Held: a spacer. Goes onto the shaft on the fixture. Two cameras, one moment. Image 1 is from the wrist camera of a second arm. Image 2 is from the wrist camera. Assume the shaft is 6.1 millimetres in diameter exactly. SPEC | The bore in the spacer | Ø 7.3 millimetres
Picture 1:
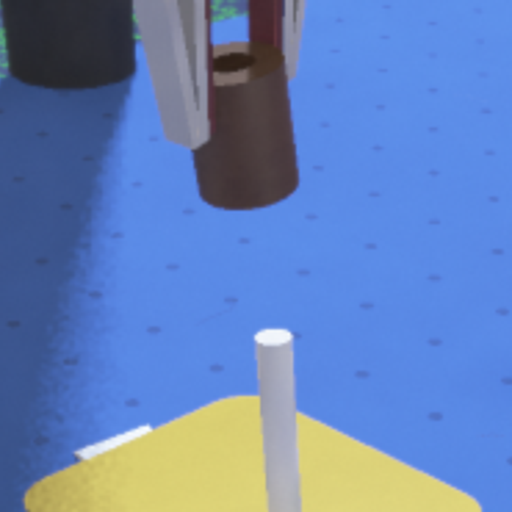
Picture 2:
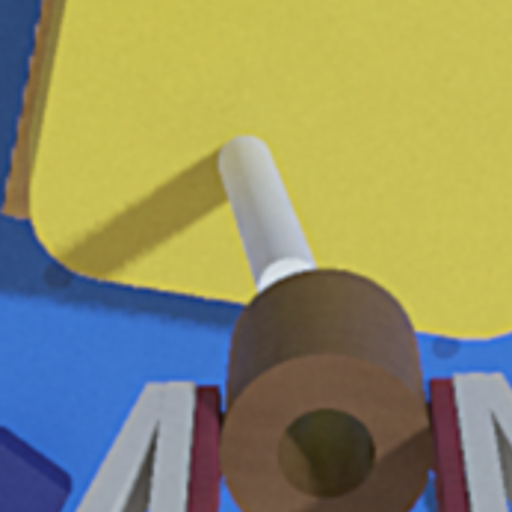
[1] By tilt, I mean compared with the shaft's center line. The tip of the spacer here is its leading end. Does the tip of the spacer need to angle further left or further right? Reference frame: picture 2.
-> Further left
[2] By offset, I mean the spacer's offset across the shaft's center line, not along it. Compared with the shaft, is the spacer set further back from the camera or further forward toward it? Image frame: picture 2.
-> Further forward
